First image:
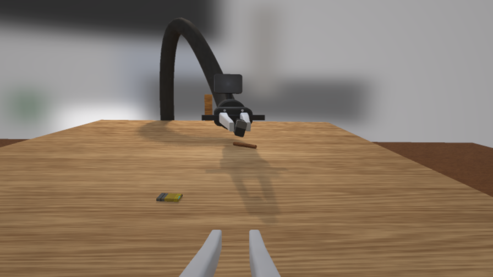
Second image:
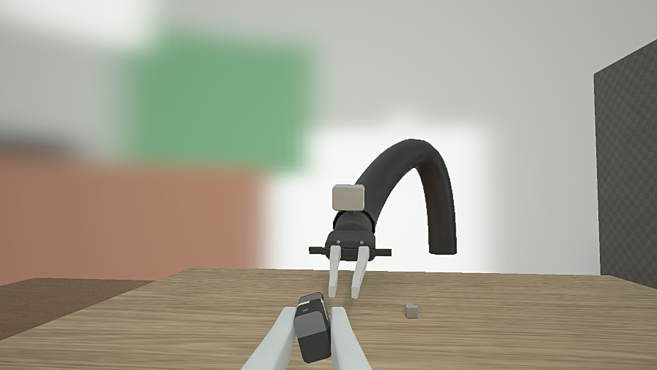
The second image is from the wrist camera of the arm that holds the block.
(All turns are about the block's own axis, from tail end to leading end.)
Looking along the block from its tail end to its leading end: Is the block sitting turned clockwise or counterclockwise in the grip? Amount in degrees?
Counterclockwise, 16°
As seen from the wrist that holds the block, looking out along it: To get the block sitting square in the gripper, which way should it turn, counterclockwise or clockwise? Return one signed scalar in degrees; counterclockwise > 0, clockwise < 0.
-16
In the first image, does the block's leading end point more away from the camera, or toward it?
Toward
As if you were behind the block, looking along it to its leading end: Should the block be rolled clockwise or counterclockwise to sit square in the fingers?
Clockwise
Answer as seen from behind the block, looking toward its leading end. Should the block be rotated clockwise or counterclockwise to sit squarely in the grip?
Clockwise
